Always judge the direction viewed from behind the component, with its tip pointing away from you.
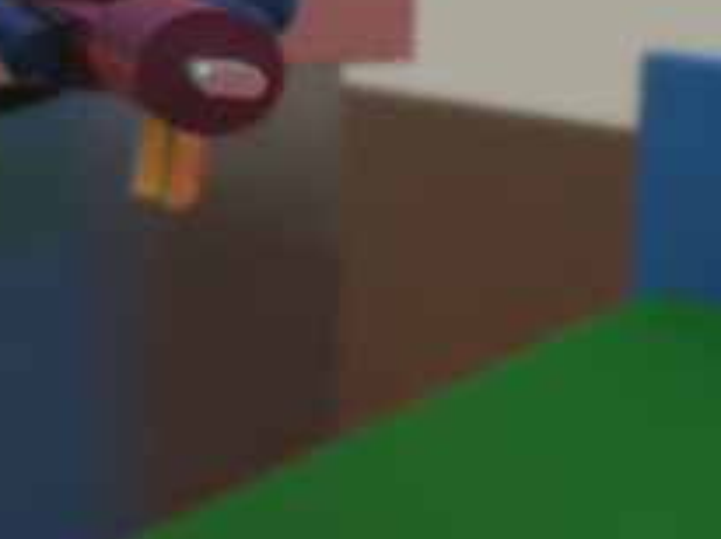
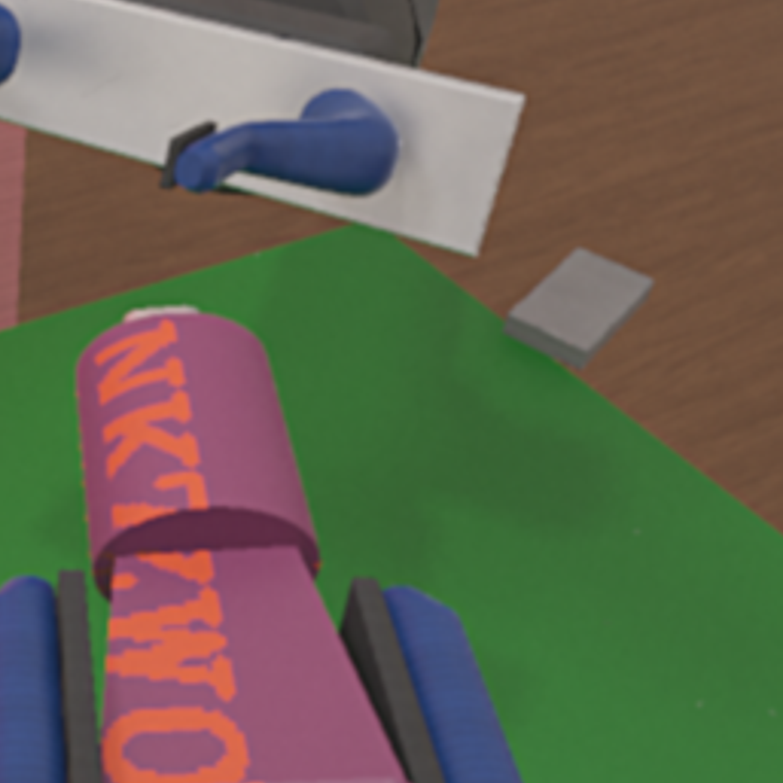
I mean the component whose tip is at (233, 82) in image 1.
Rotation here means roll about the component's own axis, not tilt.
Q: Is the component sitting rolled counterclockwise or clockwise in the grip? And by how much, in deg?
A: counterclockwise, 8 degrees
